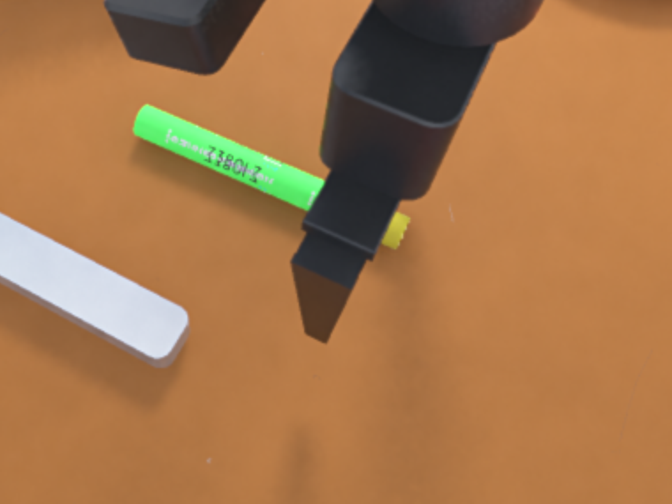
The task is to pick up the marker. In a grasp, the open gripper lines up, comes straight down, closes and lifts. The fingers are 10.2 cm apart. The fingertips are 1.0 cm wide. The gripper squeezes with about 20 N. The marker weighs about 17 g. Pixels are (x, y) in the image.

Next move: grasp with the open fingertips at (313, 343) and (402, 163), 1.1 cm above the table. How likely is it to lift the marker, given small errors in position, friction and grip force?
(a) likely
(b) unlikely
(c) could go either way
c
